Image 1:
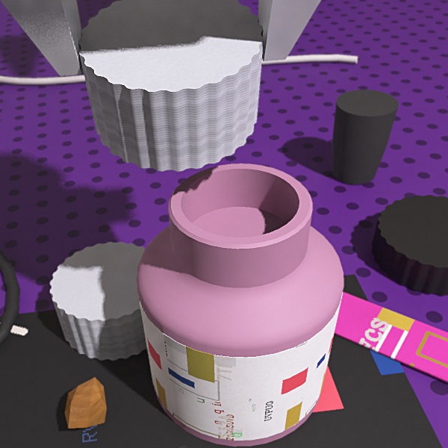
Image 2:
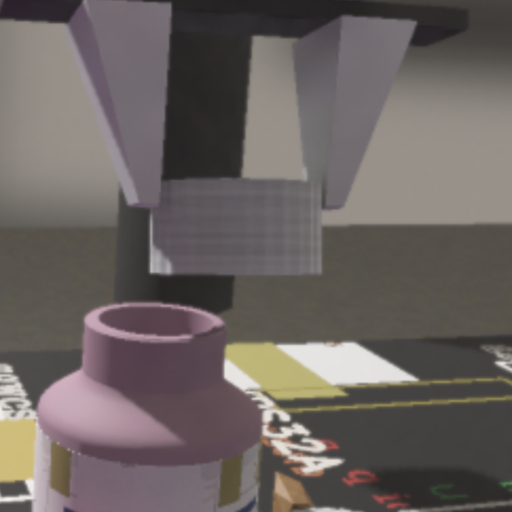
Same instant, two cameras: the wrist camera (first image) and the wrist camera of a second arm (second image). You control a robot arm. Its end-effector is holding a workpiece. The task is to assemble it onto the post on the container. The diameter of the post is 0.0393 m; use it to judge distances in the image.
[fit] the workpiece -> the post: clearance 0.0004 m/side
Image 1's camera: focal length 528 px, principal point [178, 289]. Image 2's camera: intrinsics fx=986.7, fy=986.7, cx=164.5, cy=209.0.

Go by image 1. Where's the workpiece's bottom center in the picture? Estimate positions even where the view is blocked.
[175, 115]
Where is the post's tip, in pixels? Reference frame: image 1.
[239, 200]
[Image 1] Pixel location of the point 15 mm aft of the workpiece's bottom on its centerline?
[172, 65]
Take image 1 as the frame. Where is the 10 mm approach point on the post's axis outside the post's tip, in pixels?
[240, 168]
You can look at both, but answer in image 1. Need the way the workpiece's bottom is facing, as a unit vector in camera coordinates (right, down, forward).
[0.05, 0.56, 0.83]
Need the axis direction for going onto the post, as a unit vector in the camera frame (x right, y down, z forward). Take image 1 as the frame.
[0.07, 0.71, 0.70]
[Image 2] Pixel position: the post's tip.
[156, 320]
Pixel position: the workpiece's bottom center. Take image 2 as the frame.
[235, 273]
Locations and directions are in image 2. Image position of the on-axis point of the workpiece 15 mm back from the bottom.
[235, 215]
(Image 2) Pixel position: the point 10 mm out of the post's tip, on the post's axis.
[158, 284]
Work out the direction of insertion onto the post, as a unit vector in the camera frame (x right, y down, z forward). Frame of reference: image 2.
[-0.06, 0.99, 0.14]
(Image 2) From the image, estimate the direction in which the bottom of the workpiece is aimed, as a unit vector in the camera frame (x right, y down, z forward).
[0.00, 1.00, -0.05]
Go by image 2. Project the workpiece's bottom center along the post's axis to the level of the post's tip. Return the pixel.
[230, 337]
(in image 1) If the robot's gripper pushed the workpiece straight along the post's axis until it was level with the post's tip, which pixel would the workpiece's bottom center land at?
[179, 169]
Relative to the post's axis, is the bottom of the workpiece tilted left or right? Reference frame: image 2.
right
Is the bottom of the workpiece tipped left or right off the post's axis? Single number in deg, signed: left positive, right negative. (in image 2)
-3.6
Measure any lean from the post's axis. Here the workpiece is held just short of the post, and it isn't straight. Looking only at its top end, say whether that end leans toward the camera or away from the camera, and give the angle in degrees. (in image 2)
Away from the camera, 10.8°
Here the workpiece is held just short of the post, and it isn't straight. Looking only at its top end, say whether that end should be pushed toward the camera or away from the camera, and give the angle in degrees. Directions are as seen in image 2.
Toward the camera, 10.8°
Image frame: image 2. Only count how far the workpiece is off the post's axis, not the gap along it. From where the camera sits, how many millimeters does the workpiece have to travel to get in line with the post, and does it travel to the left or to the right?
20.3 mm, to the left
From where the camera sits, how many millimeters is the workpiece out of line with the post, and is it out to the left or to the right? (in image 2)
20.3 mm, to the right
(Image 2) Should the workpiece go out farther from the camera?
Yes
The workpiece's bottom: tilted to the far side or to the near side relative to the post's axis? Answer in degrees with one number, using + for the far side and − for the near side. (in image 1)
11.4
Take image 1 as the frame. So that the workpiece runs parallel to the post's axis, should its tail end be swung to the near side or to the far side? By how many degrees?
11.4° to the far side
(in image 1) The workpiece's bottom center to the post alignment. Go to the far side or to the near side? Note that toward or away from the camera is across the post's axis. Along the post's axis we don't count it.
near side
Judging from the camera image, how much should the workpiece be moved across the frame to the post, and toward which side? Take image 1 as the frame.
16.8 mm toward the right
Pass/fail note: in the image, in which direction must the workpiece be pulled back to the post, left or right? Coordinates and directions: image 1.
Right
